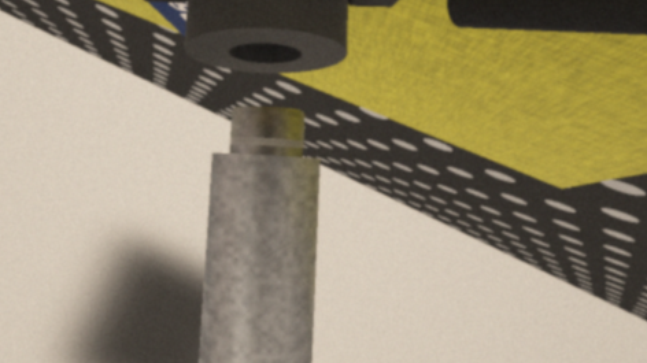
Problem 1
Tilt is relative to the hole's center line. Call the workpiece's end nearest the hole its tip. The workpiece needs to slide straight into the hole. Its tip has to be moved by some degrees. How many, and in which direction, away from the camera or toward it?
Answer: 4 degrees, away from the camera.

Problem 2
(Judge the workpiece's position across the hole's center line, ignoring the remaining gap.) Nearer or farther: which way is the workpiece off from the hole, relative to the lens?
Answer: Nearer

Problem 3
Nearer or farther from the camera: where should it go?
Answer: farther

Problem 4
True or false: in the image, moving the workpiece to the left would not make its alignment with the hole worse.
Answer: True

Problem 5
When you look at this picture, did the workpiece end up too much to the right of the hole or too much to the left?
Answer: right

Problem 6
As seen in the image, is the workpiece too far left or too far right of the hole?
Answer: Too far right
